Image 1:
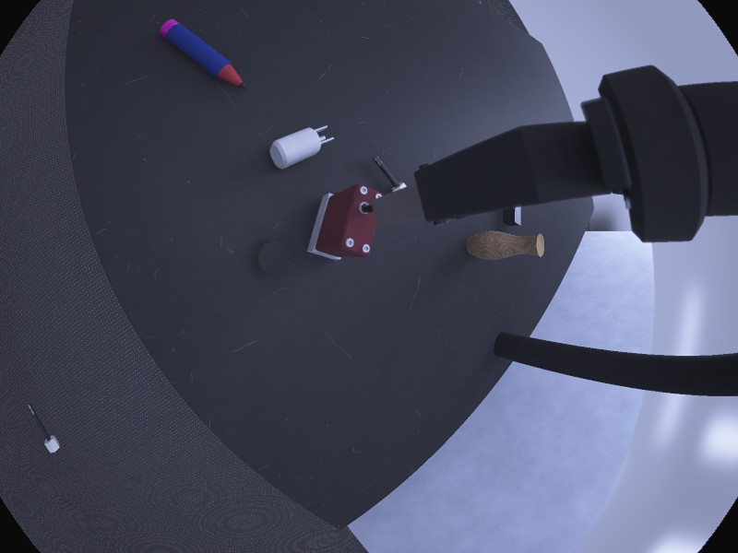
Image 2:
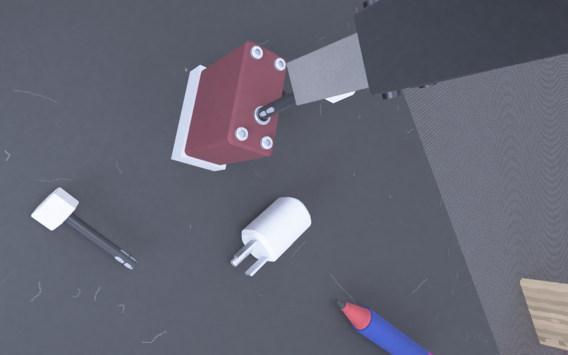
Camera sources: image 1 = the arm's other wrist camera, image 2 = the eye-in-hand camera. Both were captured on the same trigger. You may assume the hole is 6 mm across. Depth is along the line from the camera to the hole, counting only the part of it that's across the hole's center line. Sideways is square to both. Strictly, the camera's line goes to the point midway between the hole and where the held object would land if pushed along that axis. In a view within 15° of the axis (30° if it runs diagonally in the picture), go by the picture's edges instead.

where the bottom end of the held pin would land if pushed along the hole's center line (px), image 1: (365, 208)
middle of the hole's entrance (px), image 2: (263, 115)
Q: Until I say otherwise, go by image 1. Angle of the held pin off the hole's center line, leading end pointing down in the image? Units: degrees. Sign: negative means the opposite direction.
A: -4.6
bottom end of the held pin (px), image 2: (263, 113)
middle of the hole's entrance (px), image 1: (365, 207)
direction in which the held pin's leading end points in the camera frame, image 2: [-0.64, 0.18, 0.75]
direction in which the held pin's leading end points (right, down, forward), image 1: [-0.47, -0.18, 0.87]
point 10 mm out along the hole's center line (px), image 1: (372, 205)
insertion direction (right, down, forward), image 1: [-0.54, -0.06, 0.84]
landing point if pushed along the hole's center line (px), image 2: (262, 113)
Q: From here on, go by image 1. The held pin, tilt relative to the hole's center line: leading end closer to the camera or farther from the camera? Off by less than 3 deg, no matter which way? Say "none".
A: farther
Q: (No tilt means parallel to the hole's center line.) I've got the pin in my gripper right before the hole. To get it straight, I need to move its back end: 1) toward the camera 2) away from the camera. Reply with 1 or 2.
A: 2
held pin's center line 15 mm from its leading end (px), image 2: (284, 102)
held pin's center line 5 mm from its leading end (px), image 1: (368, 208)
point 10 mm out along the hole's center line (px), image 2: (275, 110)
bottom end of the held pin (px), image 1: (365, 208)
